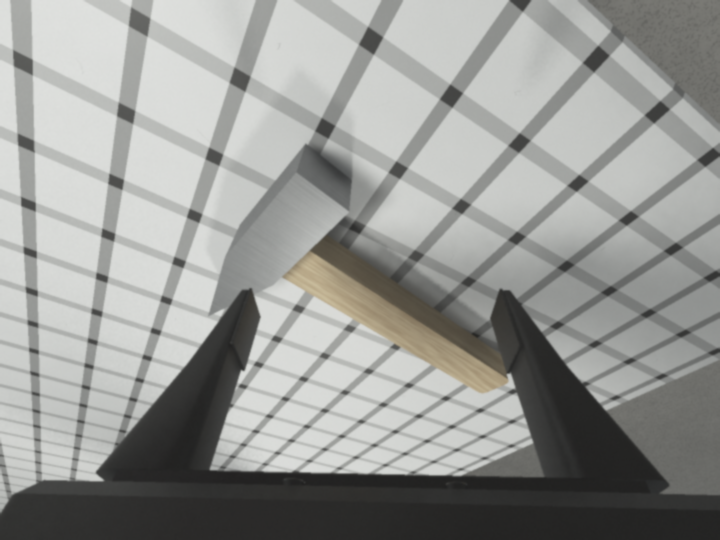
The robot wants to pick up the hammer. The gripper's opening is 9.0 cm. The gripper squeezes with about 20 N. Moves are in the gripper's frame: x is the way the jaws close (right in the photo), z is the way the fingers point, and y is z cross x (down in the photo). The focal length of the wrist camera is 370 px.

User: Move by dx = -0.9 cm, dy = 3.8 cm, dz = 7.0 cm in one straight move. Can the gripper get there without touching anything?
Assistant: No

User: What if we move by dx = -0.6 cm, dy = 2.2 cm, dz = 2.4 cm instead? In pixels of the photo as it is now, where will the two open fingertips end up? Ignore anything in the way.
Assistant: [265, 296] and [457, 296]

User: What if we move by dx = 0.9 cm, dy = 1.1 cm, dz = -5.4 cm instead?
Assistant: [250, 465] and [561, 471]

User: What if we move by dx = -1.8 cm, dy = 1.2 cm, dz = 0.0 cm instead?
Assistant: [220, 322] and [442, 323]
